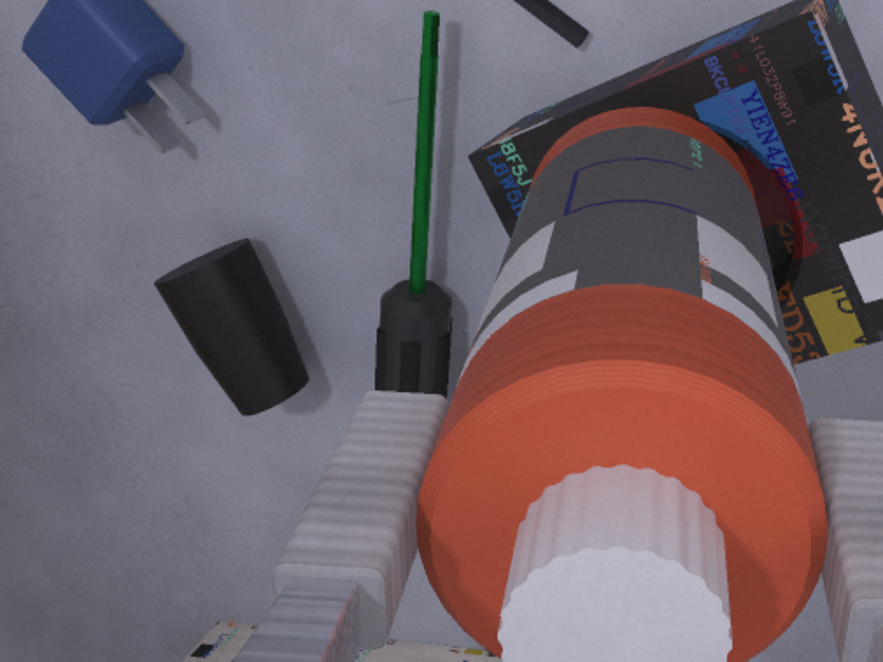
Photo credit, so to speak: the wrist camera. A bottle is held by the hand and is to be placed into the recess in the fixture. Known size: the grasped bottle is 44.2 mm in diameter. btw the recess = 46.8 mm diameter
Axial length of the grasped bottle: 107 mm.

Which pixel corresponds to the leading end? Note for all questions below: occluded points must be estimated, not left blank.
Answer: (641, 213)
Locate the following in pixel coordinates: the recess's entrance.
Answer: (678, 236)
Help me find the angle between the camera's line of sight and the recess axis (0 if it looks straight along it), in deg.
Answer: 28 degrees
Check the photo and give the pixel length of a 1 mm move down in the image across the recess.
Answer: 4.5
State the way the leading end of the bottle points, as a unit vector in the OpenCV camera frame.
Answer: [0.02, -0.35, 0.93]
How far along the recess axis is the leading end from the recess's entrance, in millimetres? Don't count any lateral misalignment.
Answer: 7.6 mm
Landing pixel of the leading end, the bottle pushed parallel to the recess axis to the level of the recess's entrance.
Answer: (652, 199)
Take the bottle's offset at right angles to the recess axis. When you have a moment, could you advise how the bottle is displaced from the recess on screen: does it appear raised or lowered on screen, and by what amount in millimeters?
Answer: Raised, 7.4 mm
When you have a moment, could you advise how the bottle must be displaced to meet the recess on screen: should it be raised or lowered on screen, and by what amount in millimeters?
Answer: Lowered, 7.4 mm
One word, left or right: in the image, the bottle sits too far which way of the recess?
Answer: left
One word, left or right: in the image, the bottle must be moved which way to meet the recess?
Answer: right
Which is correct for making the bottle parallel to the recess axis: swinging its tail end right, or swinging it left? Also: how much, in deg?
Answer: left, 16 degrees
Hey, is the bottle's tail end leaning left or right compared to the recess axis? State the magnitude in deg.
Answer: right, 16 degrees
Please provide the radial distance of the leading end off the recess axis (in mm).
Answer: 9.2 mm
